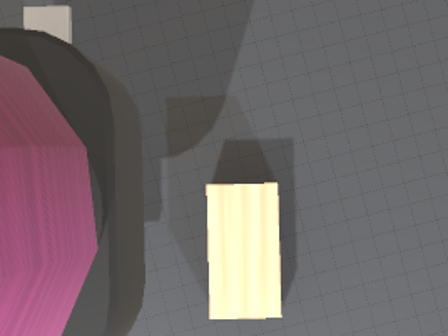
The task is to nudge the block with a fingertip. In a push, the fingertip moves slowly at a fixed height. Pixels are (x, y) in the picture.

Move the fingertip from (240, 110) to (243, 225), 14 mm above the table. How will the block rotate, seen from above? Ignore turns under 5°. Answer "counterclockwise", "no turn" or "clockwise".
no turn
